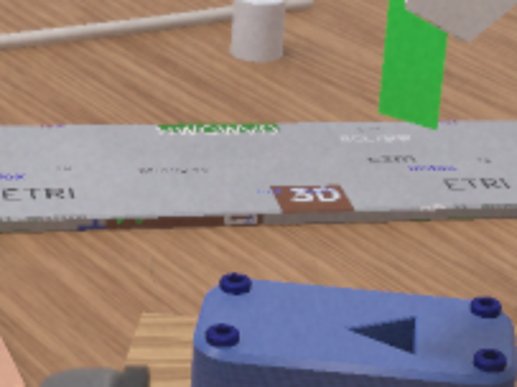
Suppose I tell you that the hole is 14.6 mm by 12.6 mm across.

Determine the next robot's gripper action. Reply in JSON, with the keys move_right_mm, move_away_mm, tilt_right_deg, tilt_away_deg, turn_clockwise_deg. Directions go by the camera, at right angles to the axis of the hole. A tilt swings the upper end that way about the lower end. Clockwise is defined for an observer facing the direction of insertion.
{"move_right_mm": -0.2, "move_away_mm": 0.3, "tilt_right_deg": 0, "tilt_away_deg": 0, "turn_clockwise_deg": 0}

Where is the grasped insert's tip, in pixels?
[417, 116]

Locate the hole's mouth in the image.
[392, 332]

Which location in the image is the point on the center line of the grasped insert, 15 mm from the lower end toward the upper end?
[425, 34]

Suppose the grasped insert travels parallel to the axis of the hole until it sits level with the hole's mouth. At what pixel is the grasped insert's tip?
[393, 333]

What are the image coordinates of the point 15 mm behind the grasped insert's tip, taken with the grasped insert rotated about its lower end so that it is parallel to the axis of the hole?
[426, 34]
